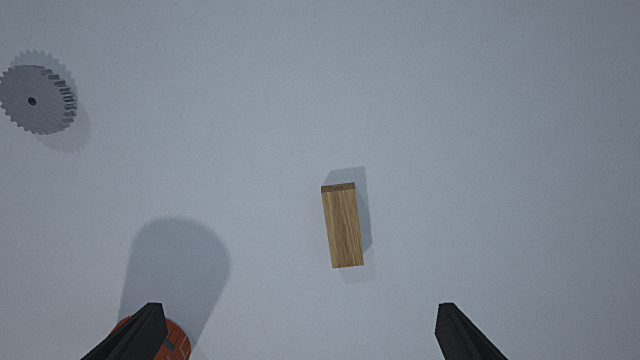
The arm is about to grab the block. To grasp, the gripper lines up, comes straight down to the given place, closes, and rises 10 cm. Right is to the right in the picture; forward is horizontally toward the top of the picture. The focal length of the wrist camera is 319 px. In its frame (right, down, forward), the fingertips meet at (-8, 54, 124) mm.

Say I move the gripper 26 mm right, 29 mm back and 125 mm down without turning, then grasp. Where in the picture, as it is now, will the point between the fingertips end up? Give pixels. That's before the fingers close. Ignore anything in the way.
(344, 227)

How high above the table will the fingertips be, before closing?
9 mm

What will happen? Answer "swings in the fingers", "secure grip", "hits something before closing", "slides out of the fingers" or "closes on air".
secure grip
